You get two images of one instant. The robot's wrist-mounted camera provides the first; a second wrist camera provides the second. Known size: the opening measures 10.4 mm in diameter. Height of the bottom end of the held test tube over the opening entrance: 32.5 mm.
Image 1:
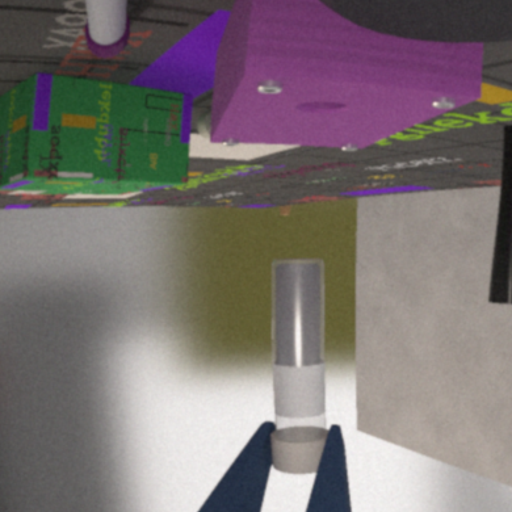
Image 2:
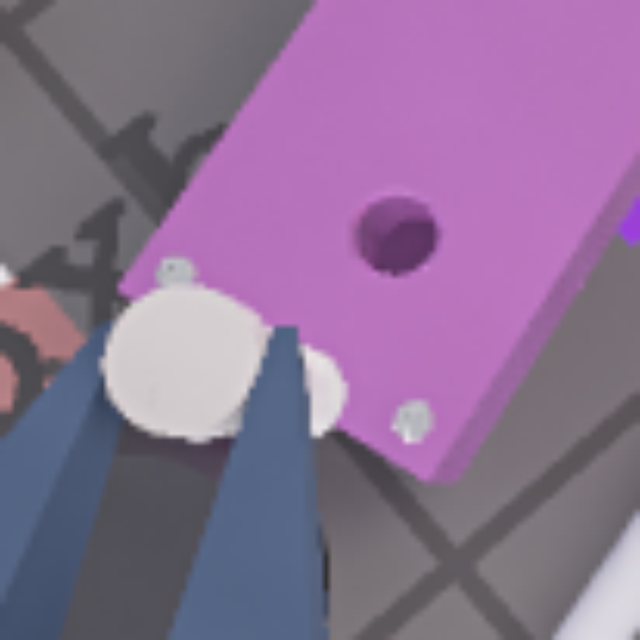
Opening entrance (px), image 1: (323, 107)
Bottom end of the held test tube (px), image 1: (298, 259)
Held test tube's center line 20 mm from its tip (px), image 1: (298, 368)
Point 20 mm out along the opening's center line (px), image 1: (319, 199)
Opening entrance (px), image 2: (395, 234)
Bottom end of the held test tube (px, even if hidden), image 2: (298, 395)
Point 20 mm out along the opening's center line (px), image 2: (364, 204)
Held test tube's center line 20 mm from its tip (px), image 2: (245, 379)
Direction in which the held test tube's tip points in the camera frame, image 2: [-0.02, 0.20, 0.98]
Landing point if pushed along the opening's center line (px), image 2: (361, 412)
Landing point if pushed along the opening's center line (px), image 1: (305, 82)
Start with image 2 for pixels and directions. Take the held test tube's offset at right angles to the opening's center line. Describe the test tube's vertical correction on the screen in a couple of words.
Move it up
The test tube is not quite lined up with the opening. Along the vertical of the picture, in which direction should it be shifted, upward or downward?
Upward
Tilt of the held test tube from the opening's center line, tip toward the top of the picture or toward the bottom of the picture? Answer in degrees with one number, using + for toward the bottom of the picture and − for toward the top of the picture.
0
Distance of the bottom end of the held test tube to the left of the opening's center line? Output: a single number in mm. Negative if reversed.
3.3
